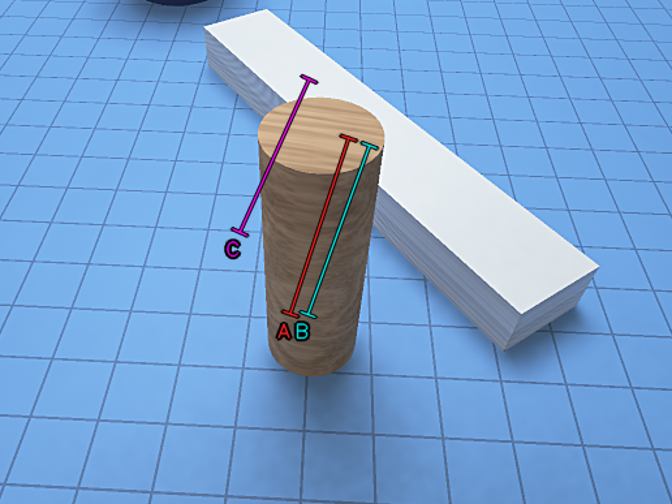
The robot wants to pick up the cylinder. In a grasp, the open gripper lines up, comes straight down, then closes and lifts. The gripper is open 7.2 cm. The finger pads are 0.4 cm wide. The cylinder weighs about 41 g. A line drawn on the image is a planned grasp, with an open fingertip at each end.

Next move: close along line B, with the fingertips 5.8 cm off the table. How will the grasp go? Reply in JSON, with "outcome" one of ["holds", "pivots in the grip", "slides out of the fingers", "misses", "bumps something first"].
{"outcome": "holds"}
